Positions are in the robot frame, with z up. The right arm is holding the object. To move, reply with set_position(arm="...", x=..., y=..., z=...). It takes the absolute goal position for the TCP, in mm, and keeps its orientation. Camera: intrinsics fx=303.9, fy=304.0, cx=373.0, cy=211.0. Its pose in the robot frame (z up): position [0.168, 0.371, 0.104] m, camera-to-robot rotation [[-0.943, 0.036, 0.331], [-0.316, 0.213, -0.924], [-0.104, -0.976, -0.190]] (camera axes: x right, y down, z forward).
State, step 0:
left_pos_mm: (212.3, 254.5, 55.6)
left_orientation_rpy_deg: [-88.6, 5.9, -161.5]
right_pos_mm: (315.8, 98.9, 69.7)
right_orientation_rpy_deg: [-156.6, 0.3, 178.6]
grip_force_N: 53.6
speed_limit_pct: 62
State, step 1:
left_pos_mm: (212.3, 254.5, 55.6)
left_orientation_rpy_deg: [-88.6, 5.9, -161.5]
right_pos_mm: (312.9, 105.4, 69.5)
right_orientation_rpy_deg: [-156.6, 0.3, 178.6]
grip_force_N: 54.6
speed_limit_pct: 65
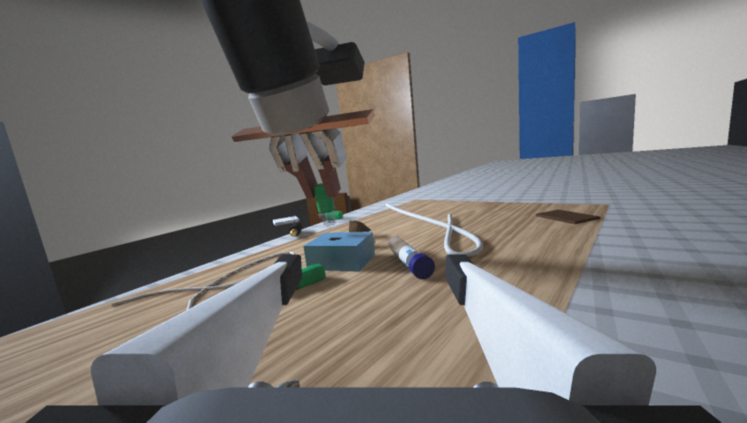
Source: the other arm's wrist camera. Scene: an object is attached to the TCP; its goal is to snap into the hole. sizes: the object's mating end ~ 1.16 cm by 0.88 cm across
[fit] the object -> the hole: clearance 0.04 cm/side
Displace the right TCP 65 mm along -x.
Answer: set_position(arm="right", x=247.9, y=105.4, z=69.5)
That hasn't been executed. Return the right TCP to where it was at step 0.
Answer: set_position(arm="right", x=315.8, y=98.9, z=69.7)
